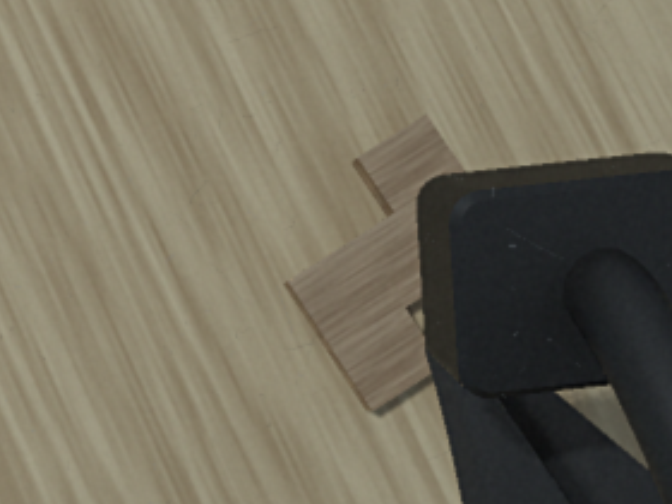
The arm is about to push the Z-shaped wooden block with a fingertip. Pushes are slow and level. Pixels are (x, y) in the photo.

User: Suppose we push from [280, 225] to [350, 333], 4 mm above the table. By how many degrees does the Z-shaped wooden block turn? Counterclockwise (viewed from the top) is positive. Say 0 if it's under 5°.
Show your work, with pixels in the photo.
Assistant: In the photo, it goes mostly down.
The center of mass is at [396, 261].
The push's line passes left of the center of mass.
Pushing down, left of the center of mass, turns it counterclockwise.
Answer: 40
